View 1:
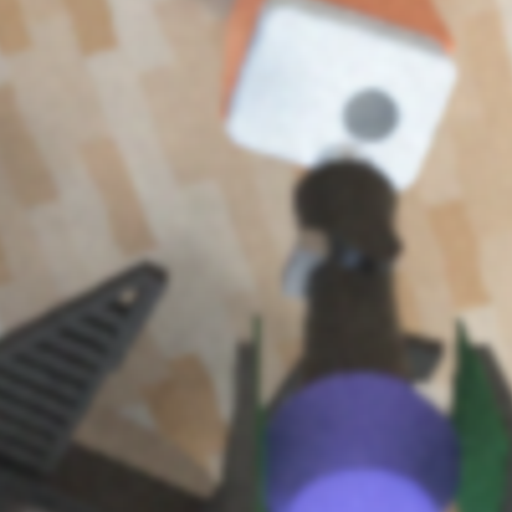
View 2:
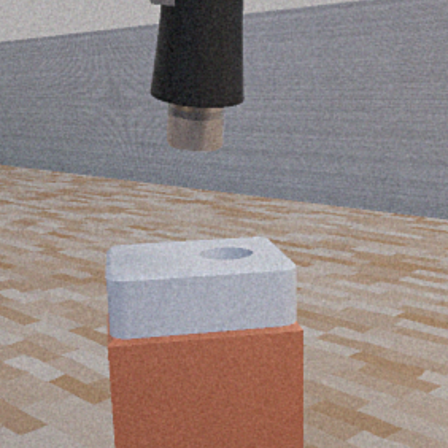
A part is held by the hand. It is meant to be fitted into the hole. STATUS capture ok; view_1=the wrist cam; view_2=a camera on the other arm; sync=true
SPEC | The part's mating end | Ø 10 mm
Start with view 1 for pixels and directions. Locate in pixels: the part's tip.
(342, 166)
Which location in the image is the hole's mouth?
(370, 115)
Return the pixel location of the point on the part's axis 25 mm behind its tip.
(349, 272)
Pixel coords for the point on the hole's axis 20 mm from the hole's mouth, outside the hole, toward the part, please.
(381, 158)
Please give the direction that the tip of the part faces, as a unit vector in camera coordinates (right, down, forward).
[0.03, -0.75, 0.66]
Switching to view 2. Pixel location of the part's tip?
(194, 143)
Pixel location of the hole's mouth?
(226, 253)
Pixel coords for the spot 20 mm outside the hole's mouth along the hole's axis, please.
(223, 147)
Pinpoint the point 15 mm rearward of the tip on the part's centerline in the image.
(199, 57)
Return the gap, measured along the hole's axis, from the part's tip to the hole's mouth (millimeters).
21 mm
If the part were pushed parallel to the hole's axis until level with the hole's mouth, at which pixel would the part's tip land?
(199, 258)
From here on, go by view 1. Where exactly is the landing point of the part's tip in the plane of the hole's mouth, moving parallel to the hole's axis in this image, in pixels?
(334, 120)
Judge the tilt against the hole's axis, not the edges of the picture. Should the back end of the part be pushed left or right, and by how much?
Right, 4.3°
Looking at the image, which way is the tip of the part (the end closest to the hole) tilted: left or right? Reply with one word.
right
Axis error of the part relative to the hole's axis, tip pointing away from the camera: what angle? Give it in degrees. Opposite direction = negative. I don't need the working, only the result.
-14.2
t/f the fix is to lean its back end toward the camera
true
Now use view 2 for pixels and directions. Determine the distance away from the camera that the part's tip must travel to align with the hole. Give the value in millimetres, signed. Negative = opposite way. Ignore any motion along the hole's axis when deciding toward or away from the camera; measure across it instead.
4
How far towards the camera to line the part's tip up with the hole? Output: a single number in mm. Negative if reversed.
-4
